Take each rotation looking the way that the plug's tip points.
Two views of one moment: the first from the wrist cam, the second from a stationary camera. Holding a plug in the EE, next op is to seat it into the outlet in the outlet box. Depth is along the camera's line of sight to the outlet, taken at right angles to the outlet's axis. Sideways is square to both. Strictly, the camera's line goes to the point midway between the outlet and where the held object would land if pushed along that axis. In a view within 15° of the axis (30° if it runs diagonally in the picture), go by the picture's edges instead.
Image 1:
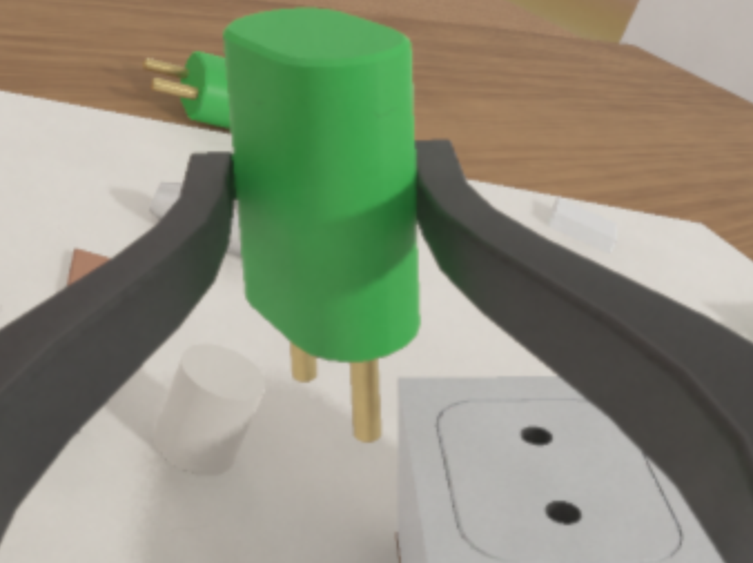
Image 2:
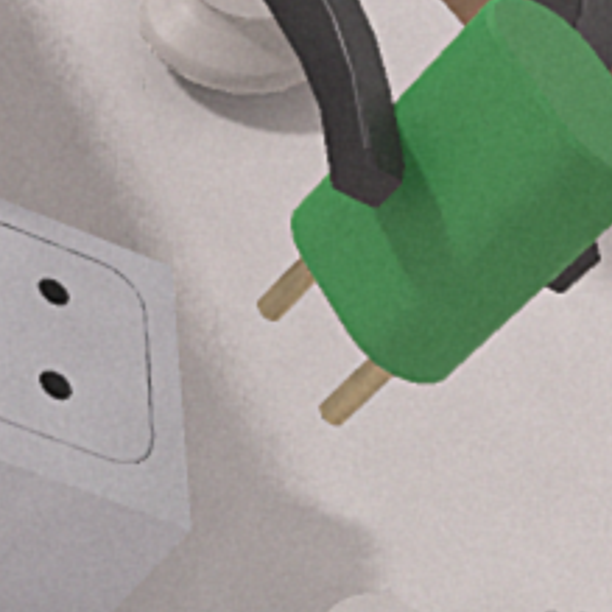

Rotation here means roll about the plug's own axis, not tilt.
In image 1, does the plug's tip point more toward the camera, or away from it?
Away
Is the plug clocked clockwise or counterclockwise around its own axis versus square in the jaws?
Counterclockwise
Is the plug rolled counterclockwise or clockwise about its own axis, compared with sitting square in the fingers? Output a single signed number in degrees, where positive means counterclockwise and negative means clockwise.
29
